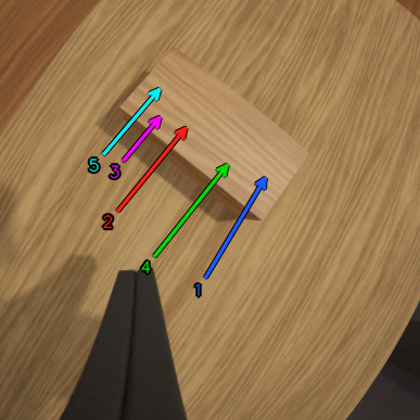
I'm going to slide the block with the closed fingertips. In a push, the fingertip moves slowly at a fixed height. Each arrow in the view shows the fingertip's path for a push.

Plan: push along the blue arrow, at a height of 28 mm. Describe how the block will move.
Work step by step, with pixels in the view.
The push goes from (205, 277) to (264, 178).
In the view, it goes mostly up.
The center of mass is at (211, 138).
The push's line passes right of the center of mass.
Pushing up, right of the center of mass, turns it counterclockwise.
Answer: It slides, and turns counterclockwise by about 25° (seen from above).
